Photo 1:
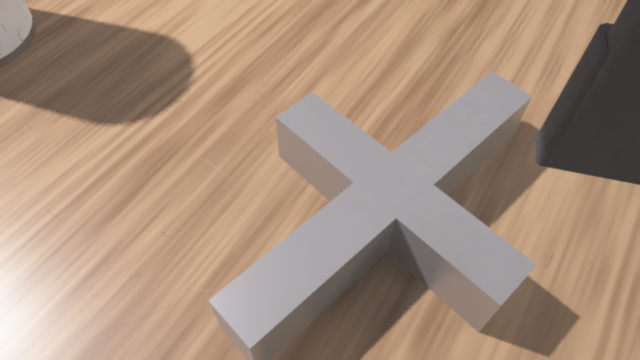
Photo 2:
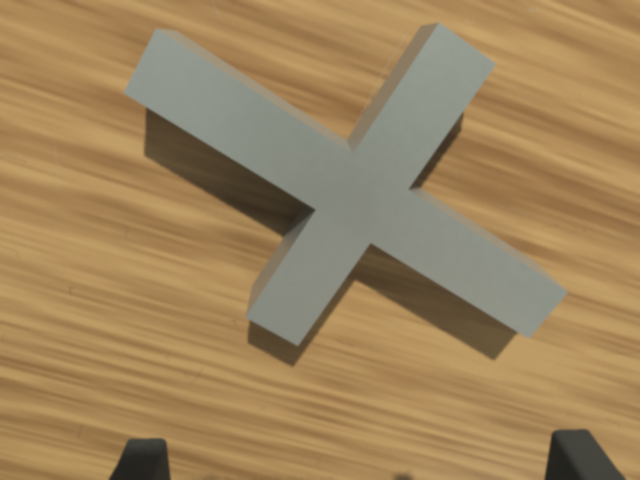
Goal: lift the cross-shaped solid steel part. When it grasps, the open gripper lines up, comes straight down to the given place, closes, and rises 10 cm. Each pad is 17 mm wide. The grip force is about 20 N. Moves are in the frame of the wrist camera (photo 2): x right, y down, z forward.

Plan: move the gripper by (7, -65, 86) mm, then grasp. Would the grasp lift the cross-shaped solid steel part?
Yes

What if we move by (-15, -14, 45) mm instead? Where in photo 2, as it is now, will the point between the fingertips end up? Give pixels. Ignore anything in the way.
(295, 354)

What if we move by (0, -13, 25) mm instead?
(352, 378)

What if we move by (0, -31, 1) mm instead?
(359, 318)

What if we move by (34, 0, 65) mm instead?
(453, 386)

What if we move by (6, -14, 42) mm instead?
(368, 356)

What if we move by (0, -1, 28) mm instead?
(351, 423)
